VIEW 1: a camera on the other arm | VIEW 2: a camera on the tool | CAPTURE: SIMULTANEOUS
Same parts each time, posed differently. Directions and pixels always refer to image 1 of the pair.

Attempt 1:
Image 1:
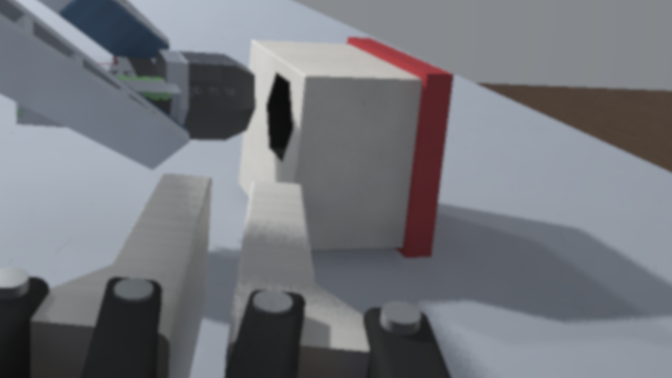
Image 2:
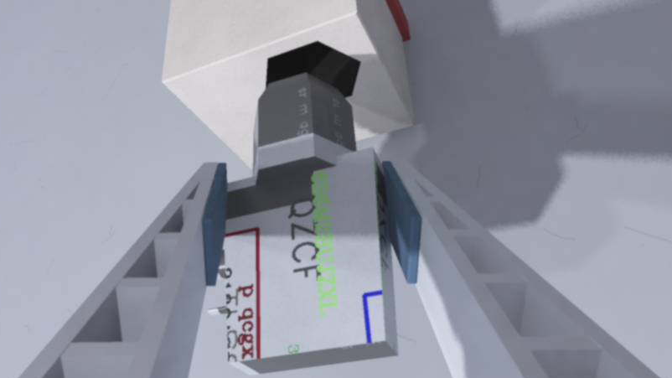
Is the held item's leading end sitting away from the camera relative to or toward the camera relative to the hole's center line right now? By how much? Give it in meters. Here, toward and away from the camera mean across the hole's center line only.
0.0000 m

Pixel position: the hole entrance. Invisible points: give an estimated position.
[279, 116]

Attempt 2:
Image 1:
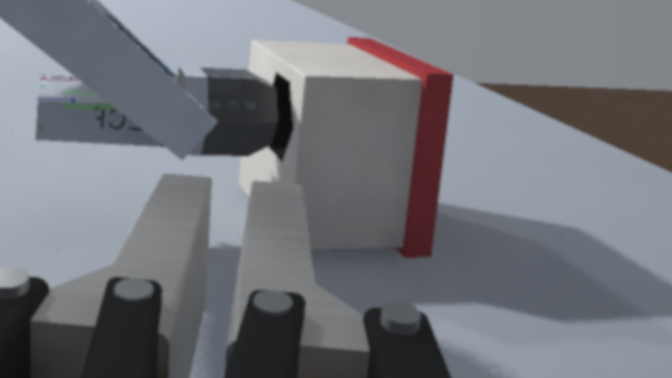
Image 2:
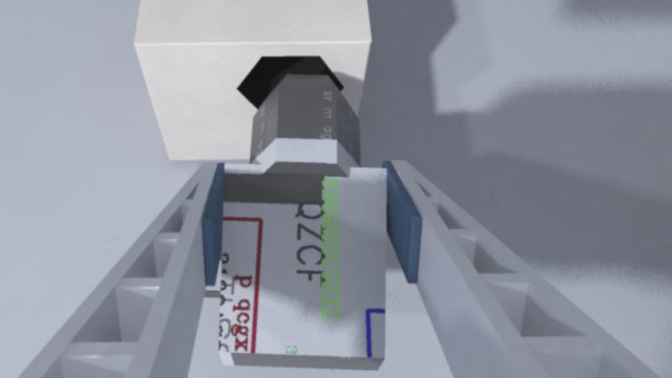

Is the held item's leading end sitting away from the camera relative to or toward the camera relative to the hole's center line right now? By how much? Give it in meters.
toward, 0.0051 m

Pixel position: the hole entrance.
[279, 116]

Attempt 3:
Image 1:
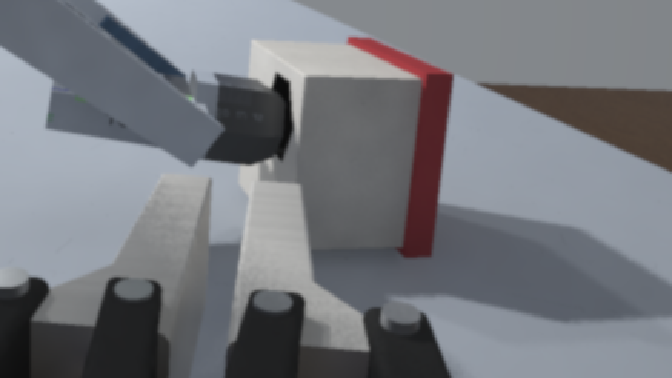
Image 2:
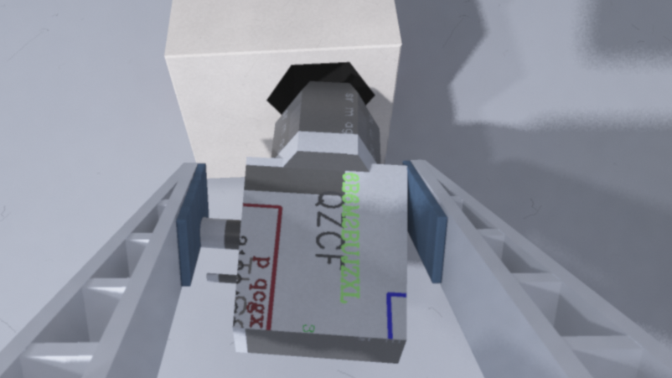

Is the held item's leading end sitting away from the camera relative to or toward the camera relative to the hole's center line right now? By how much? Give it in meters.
toward, 0.0013 m

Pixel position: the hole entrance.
[279, 116]

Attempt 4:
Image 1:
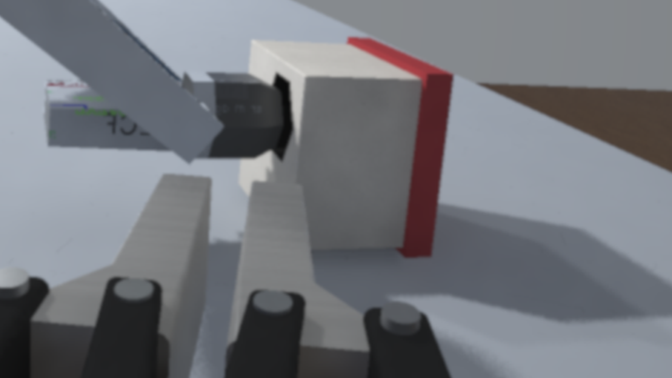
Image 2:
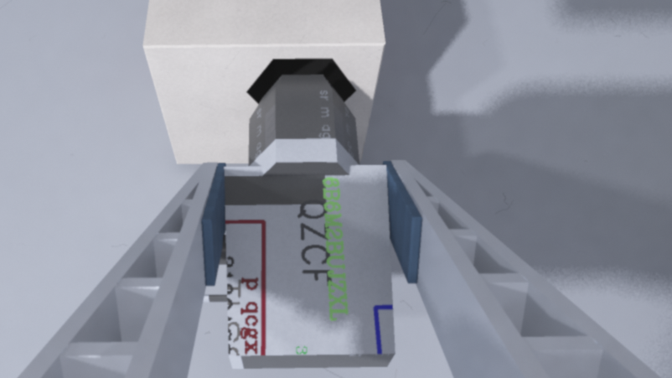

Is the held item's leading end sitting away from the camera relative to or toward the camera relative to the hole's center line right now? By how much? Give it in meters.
0.0000 m

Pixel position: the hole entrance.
[279, 116]

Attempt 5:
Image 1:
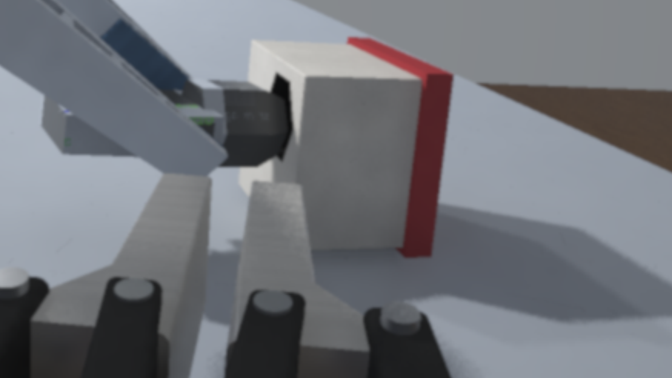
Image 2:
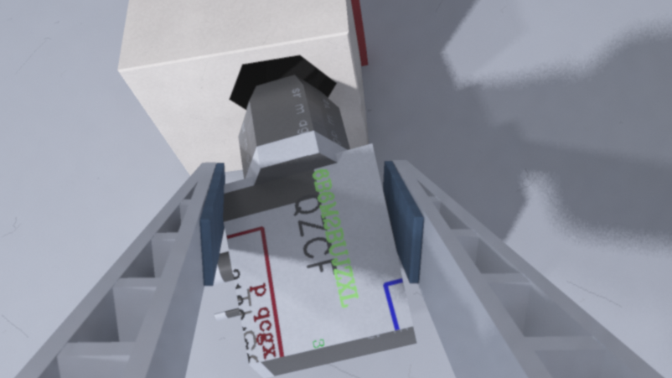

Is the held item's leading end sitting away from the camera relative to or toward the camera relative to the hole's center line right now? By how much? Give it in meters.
away, 0.0008 m

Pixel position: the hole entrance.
[279, 116]

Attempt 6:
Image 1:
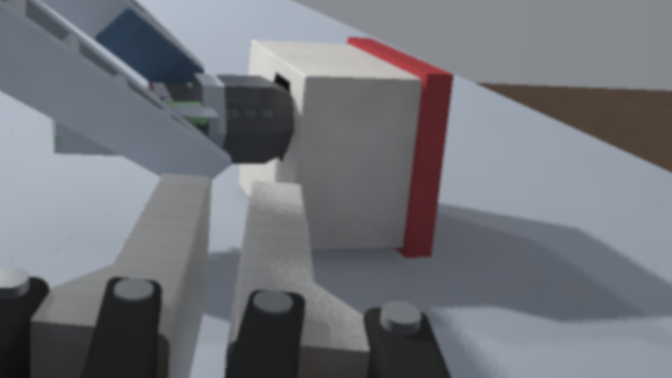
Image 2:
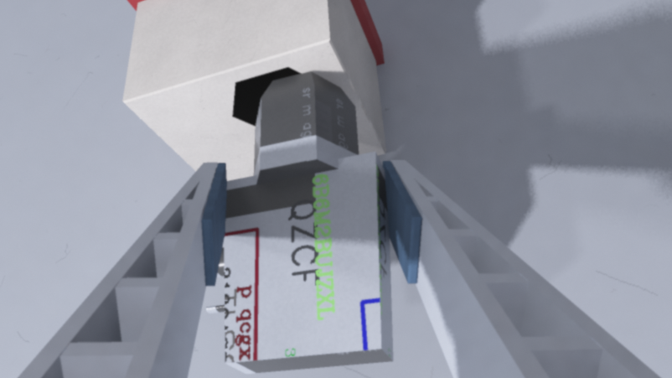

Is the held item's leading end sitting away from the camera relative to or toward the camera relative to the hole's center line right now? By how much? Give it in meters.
toward, 0.0075 m

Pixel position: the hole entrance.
[279, 116]
